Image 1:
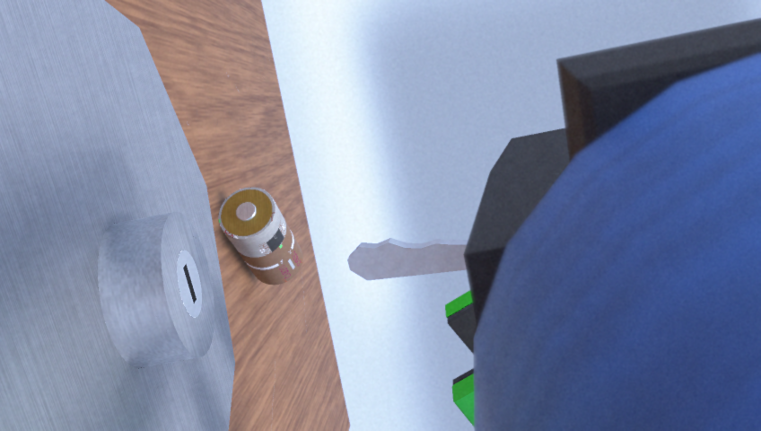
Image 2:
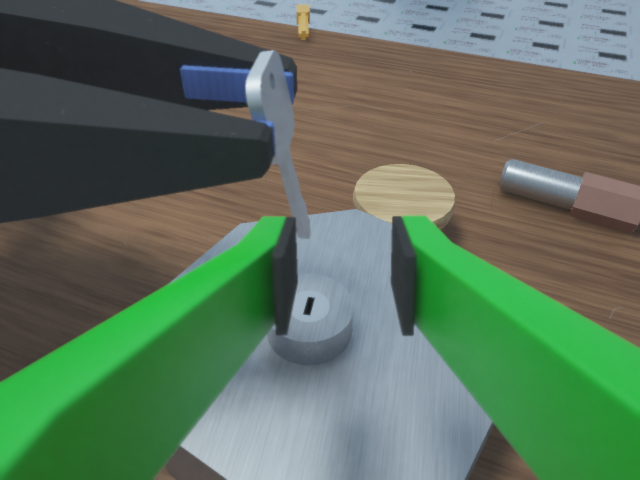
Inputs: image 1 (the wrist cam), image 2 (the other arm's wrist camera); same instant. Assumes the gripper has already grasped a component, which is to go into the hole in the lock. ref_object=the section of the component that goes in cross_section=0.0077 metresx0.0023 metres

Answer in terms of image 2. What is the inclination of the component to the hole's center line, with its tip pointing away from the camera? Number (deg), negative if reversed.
-2.4

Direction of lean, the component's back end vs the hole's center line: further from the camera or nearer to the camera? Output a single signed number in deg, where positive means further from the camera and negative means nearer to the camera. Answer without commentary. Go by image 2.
2.4

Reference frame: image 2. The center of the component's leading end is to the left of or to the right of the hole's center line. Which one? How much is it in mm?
0.5 mm left

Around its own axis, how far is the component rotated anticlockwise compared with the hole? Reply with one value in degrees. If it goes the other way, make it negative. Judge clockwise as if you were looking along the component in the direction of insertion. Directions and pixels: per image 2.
3.4

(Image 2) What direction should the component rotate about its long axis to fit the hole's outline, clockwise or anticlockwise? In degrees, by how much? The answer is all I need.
3.4° clockwise

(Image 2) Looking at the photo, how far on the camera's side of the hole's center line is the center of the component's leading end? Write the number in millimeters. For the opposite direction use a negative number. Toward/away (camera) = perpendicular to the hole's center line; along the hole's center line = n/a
1.7

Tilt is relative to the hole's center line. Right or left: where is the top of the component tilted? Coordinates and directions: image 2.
left
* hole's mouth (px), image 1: (189, 283)
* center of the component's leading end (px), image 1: (349, 262)
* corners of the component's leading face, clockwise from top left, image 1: (349, 254), (352, 265), (349, 270), (347, 259)
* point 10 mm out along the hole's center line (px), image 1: (238, 274)
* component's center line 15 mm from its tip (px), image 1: (423, 253)
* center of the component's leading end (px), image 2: (306, 236)
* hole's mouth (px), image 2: (309, 306)
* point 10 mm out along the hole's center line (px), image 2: (308, 285)
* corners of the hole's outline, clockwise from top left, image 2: (307, 296), (315, 297), (310, 315), (302, 314)
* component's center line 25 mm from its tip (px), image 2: (287, 164)
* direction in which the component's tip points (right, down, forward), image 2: [0.18, 0.75, 0.64]
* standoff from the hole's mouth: 32.4 mm
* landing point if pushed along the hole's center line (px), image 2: (307, 309)
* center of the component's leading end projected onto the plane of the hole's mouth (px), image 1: (191, 291)

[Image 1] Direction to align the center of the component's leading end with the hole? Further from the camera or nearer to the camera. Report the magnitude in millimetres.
0.5 mm nearer
